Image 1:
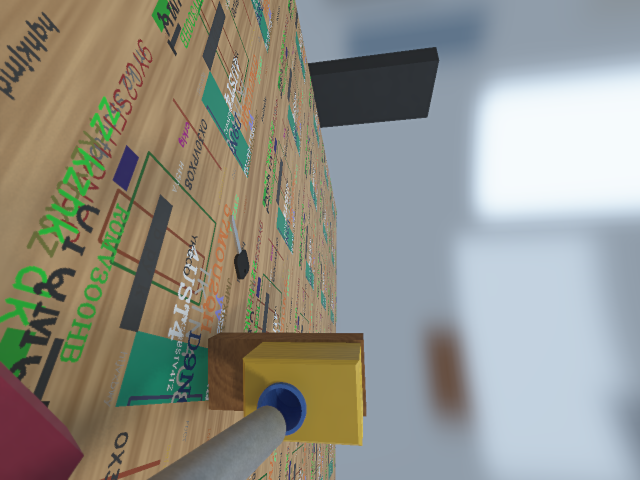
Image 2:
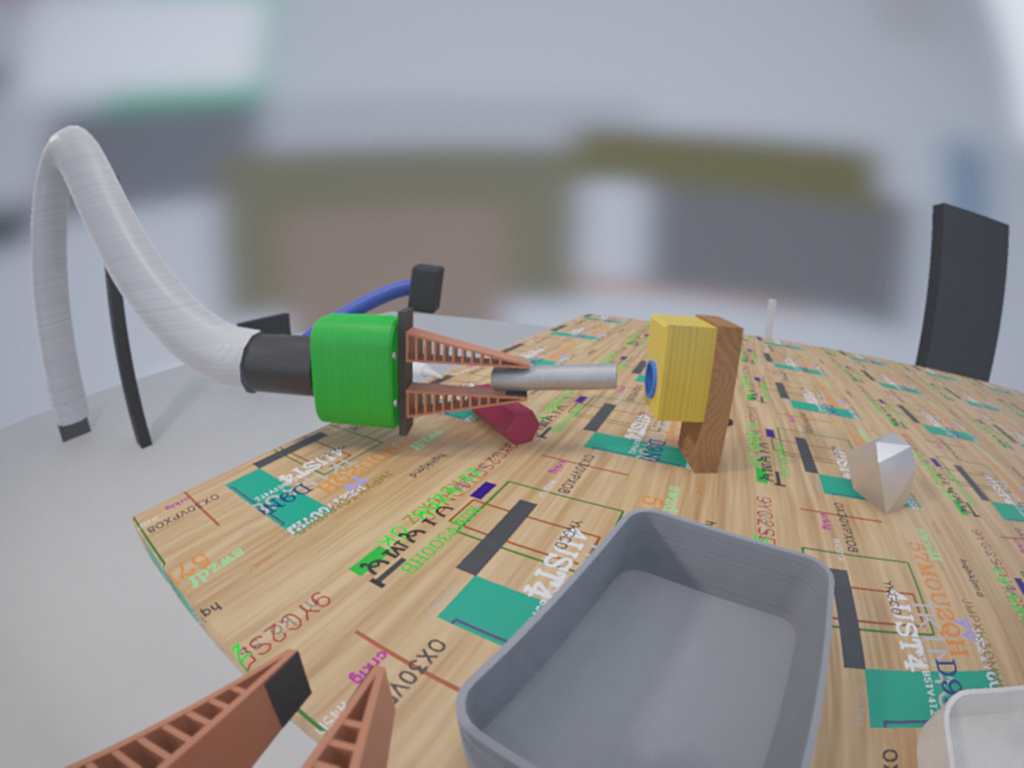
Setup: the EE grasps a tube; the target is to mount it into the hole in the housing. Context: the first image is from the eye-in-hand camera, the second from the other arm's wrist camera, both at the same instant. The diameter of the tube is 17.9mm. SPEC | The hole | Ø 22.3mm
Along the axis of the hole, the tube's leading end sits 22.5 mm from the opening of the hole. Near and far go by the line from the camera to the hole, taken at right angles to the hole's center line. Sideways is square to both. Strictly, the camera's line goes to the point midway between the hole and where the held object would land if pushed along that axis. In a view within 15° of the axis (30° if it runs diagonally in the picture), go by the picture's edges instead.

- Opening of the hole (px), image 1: (281, 409)
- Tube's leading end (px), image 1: (267, 427)
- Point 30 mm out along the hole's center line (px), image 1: (261, 443)
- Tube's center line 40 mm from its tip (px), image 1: (215, 469)
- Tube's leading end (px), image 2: (616, 376)
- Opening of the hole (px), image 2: (648, 379)
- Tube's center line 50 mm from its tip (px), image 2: (545, 377)
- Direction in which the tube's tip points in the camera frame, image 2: [0.96, -0.02, -0.28]
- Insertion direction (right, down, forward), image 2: [1.00, 0.04, -0.08]
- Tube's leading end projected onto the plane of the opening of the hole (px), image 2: (647, 377)
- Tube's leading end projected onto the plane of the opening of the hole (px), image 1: (281, 404)

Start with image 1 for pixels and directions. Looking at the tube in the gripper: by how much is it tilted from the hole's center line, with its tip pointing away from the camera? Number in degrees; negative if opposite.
+5

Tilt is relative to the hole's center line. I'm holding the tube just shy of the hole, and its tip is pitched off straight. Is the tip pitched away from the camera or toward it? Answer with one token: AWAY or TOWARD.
AWAY

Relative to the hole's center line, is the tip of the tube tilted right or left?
Right

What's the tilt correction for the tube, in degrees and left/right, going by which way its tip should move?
11° left

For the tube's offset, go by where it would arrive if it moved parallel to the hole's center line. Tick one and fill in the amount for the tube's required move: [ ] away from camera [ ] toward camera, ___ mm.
Away from camera, 2.5 mm

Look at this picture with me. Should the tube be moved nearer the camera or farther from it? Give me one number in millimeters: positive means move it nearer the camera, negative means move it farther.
-2.5 mm

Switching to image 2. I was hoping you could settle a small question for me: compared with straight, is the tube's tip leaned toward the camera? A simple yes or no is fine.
Yes
